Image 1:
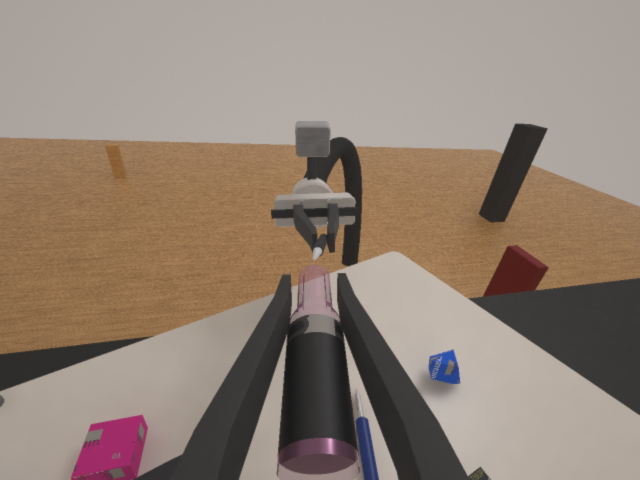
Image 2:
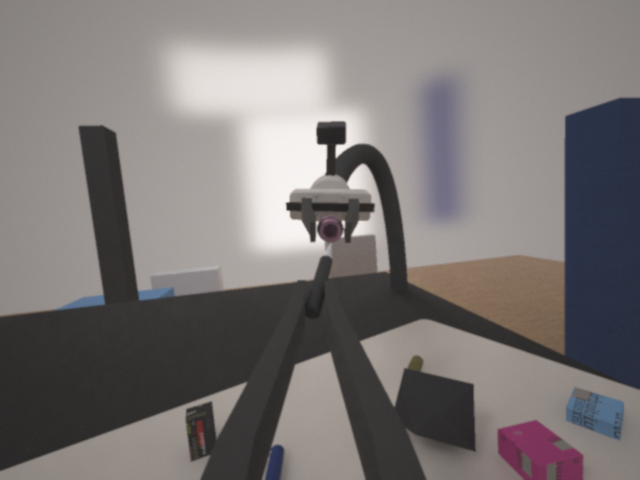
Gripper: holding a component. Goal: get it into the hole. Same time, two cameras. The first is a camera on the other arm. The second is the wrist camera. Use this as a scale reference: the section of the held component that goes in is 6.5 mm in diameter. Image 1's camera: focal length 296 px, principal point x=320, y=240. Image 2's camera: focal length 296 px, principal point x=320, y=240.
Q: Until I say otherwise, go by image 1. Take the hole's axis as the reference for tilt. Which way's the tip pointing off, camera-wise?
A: Toward the camera.

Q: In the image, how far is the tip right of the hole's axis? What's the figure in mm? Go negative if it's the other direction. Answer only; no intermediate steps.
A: 0.0

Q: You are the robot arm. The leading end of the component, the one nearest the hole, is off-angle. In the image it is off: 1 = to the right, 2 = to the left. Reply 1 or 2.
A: 2

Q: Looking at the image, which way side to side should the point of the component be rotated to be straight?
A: Right

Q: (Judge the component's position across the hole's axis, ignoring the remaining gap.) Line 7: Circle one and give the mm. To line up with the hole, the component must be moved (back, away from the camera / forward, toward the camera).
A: Forward, toward the camera, 7.6 mm

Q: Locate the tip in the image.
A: x=313, y=259

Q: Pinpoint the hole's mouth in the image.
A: x=314, y=277

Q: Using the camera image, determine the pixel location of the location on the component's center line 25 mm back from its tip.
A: x=317, y=251

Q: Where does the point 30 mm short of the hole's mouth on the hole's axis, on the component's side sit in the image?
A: x=313, y=247

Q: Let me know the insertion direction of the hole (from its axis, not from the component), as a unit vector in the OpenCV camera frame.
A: [0.03, 0.53, -0.84]

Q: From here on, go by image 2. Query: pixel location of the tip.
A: x=330, y=244

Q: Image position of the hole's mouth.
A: x=330, y=231

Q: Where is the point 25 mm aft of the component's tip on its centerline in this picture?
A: x=325, y=261

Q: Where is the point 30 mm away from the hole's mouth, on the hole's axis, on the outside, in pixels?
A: x=331, y=233

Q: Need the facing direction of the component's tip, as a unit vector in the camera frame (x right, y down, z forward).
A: [0.16, -0.44, 0.89]

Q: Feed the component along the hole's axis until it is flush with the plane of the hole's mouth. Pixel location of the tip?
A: x=330, y=240

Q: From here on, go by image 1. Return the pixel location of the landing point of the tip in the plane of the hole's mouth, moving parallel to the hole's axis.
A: x=314, y=287

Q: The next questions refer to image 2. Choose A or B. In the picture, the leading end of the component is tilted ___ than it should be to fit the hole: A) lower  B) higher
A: B
